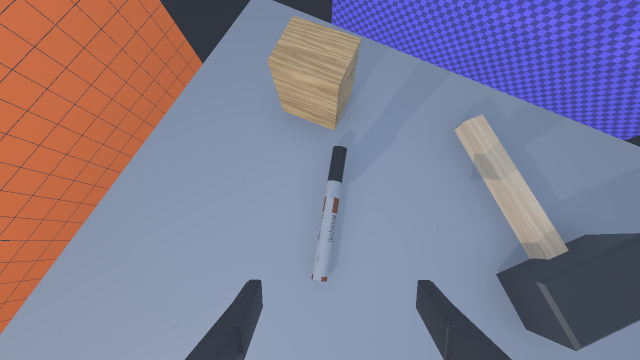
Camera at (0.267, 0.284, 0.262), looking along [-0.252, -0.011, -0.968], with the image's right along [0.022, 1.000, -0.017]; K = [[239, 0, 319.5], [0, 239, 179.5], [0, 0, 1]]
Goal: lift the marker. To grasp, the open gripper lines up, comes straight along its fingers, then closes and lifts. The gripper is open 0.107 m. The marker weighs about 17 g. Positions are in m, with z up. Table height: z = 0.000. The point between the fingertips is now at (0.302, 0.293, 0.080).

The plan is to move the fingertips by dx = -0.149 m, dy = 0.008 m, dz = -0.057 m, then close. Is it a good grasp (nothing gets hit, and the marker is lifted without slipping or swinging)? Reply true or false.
false

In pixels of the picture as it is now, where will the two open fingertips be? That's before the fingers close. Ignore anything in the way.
(288, 133) and (387, 132)

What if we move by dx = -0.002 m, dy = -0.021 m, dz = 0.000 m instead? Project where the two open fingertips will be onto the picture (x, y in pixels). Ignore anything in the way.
(233, 290) and (386, 290)

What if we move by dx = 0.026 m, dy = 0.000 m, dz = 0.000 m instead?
(260, 335) and (421, 336)

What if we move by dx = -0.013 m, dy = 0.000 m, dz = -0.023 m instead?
(270, 270) and (403, 270)

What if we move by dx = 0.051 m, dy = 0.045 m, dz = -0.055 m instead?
(328, 343) and (452, 343)

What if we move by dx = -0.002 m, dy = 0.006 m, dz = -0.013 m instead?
(275, 287) and (418, 287)

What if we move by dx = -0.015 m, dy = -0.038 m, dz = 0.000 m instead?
(210, 272) and (360, 272)

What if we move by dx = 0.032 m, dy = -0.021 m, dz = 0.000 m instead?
(229, 347) and (390, 348)

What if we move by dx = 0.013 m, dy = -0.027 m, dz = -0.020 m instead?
(233, 307) and (372, 307)
